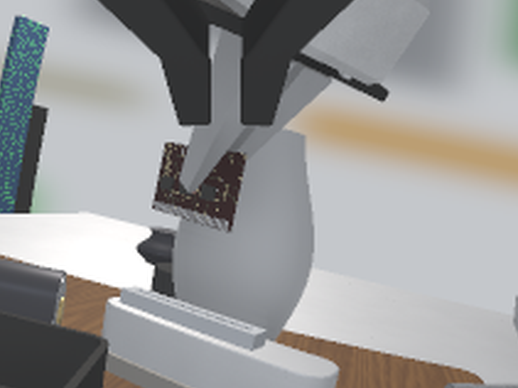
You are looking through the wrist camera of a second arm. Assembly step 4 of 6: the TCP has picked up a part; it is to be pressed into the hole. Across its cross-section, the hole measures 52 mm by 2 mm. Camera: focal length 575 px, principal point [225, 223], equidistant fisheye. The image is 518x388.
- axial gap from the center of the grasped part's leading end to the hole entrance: 30 mm
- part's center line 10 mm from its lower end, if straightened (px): [193, 196]
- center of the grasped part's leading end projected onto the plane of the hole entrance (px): [175, 289]
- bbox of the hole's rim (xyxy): [136, 289, 252, 329]
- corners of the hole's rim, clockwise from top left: [136, 290], [139, 289], [252, 328], [249, 329]
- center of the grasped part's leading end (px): [188, 219]
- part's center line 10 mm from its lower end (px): [193, 196]

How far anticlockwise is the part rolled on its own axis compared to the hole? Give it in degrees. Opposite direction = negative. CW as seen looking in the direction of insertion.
-18

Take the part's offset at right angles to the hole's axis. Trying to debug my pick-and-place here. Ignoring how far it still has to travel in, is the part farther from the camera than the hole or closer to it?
Farther
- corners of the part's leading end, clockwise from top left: [152, 209], [155, 209], [230, 232], [227, 231]
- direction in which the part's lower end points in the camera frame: [-0.20, 0.98, 0.08]
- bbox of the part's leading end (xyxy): [152, 209, 230, 232]
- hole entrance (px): [191, 308]
